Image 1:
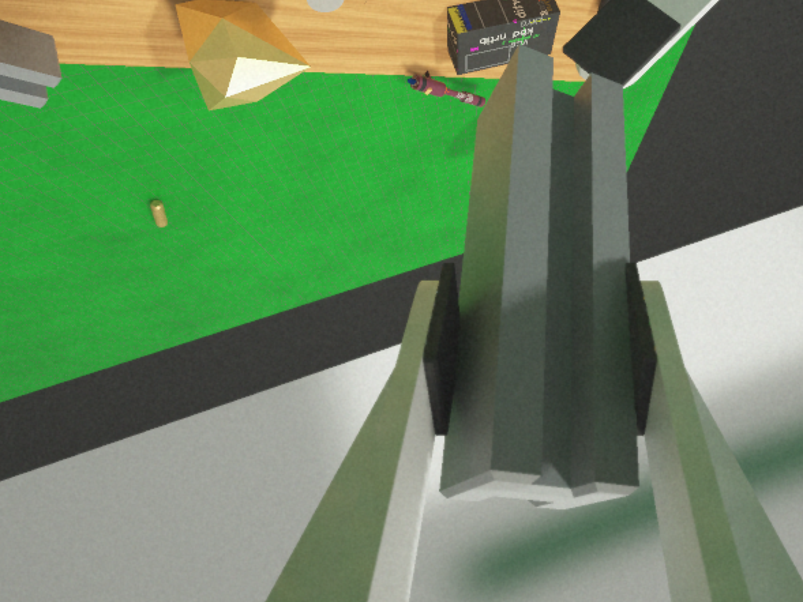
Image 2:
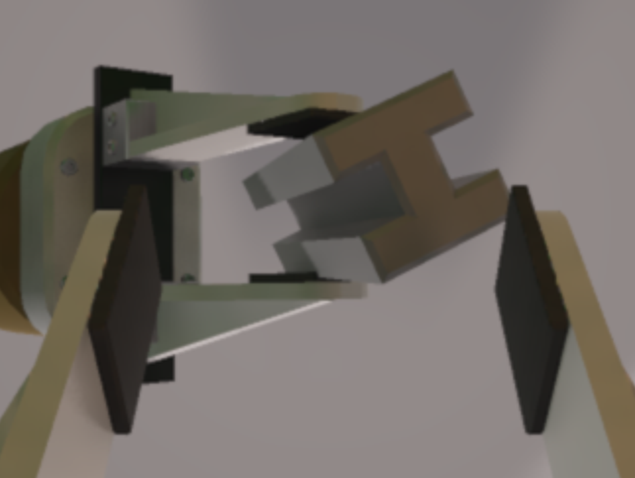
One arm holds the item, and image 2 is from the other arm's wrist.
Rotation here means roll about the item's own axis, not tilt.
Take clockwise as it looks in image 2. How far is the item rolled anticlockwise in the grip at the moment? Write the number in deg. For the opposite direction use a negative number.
25.2
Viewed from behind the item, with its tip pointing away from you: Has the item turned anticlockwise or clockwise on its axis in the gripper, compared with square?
Clockwise
